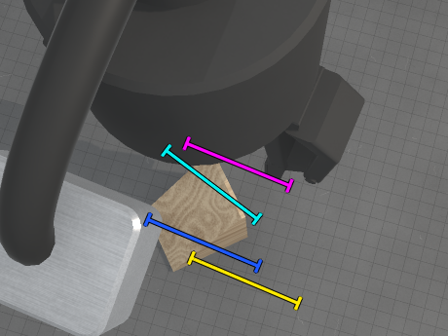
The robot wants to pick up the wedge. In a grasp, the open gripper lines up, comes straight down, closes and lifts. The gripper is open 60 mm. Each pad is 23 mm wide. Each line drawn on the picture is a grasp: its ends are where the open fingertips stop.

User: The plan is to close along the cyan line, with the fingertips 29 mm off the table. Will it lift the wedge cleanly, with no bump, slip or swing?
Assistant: Yes.
